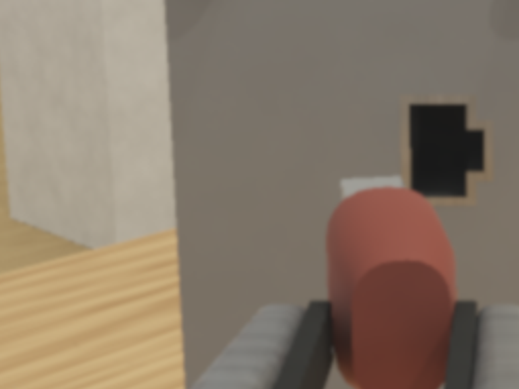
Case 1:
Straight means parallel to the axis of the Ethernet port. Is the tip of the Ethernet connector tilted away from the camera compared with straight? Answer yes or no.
yes

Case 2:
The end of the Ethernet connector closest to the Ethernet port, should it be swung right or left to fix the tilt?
It should be swung right.

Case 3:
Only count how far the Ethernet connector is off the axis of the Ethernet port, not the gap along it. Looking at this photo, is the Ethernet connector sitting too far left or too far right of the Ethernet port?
It's sitting too far left.

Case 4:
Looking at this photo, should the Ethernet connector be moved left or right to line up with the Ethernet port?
It should be moved right.

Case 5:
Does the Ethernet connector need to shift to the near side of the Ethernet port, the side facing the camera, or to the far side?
near

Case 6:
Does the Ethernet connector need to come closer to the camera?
Yes.
